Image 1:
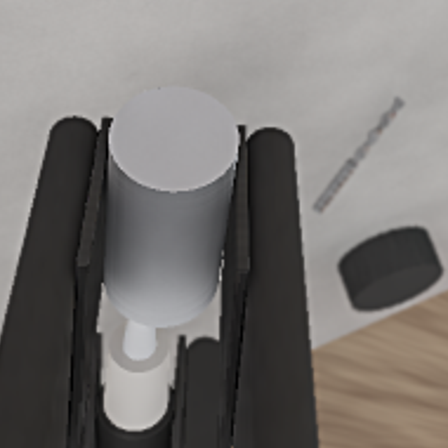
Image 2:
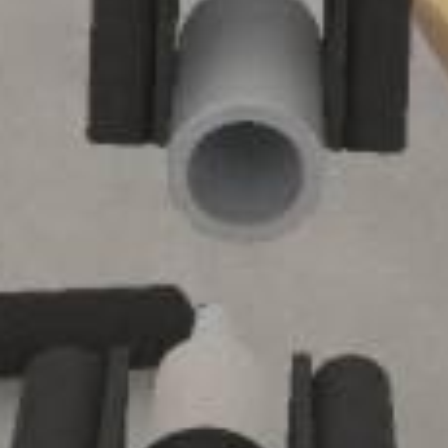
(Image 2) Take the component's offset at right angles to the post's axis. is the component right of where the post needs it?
yes
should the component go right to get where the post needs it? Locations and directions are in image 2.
no
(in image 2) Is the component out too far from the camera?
No
